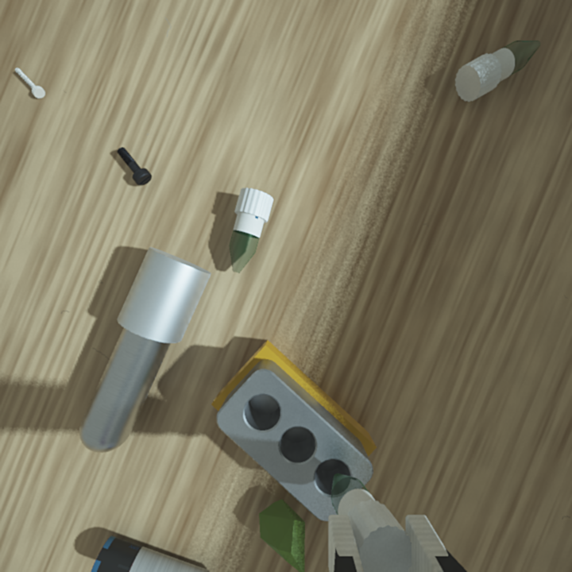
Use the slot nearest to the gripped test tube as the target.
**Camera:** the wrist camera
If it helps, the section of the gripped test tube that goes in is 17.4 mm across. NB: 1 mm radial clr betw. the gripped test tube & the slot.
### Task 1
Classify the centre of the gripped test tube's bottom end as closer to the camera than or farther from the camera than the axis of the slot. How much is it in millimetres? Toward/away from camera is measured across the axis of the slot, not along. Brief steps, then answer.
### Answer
Tip at (337, 477), slot at (333, 478)
Gap along the axis ≈ 4.1 mm
Pushed straight in, it lands at (336, 473)
Its miss has a component of 4.1 px closer to the camera
Scale that way ≈ 1.86 px/mm
Offset = 4.1 / 1.86 = 2.2 mm
Answer: closer, 2.2 mm
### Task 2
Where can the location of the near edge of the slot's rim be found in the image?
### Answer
(328, 460)
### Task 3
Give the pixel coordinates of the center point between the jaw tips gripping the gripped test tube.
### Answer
(377, 540)
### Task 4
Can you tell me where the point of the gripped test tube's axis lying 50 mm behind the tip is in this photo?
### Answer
(383, 552)
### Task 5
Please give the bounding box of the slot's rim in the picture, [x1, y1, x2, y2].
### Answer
[315, 460, 351, 496]
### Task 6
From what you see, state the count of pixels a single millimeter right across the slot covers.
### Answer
1.9
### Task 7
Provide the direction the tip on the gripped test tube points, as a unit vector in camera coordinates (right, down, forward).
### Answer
[-0.18, 0.05, 0.98]
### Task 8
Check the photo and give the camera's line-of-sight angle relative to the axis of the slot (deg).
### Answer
32°
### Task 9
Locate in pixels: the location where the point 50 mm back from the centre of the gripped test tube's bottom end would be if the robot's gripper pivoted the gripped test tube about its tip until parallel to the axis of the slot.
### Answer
(359, 561)
